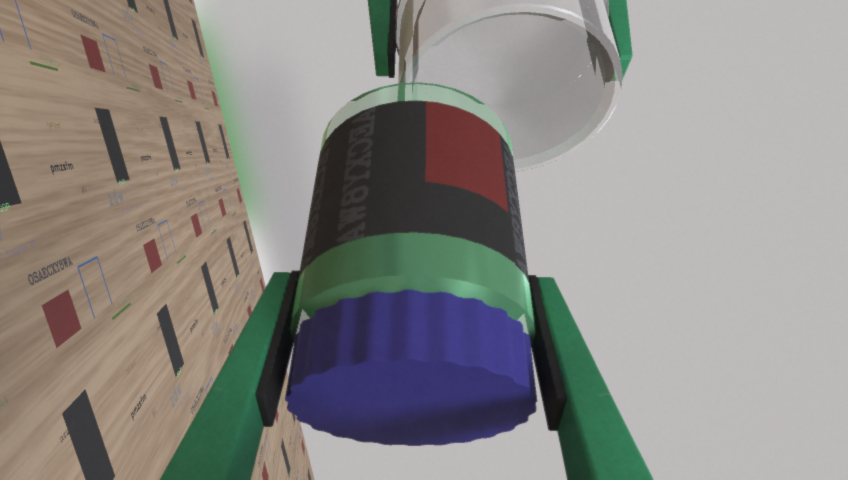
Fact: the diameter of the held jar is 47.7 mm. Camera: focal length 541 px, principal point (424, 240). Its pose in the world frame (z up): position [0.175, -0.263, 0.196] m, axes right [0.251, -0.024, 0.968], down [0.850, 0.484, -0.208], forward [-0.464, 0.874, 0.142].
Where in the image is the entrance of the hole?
(507, 103)
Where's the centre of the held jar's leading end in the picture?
(416, 155)
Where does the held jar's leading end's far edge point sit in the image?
(424, 209)
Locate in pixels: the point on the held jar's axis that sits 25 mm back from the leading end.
(415, 233)
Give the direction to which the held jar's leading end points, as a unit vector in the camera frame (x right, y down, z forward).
[0.01, -0.81, 0.59]
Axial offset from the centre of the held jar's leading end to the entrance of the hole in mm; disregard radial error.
13 mm
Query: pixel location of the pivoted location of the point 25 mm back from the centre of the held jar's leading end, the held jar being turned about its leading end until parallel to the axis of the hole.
(415, 238)
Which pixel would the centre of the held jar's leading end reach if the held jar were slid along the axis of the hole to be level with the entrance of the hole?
(417, 117)
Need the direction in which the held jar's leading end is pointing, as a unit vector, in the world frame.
[-0.96, 0.13, 0.26]
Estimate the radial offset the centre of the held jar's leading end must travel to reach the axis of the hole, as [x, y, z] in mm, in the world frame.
[5.6, -5.4, 22.7]
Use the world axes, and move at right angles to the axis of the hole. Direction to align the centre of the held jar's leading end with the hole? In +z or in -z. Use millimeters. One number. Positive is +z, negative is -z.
23
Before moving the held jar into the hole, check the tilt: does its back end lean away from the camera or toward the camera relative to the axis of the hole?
toward
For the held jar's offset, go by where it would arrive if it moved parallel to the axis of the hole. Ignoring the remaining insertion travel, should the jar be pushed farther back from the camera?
No.
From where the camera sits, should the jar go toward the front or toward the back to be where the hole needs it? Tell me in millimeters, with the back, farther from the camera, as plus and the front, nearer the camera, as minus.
-3 mm
